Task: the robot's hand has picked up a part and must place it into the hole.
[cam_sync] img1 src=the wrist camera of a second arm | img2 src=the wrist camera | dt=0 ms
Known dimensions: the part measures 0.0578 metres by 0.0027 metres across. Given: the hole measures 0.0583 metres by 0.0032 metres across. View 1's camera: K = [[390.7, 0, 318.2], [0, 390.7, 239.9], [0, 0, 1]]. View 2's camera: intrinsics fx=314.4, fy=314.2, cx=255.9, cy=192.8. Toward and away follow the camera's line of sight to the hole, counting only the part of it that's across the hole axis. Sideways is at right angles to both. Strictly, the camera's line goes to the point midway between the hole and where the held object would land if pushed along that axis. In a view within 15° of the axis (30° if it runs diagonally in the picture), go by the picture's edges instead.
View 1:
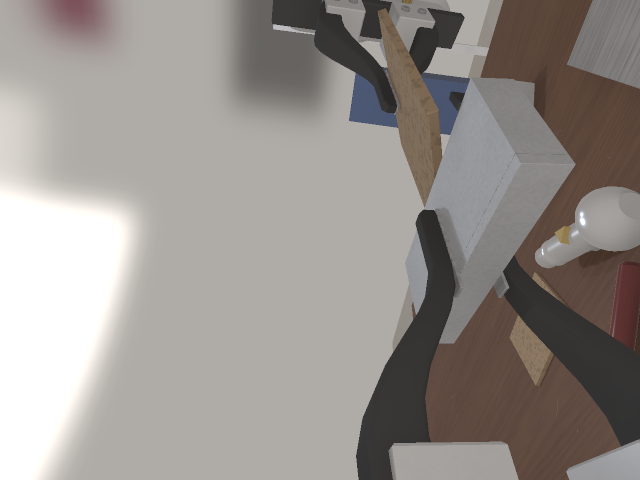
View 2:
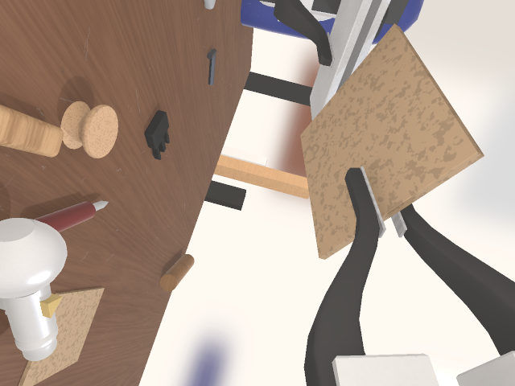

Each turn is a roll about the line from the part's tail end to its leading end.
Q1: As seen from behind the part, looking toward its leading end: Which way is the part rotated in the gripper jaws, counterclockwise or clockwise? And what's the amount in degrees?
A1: 26.8 deg clockwise
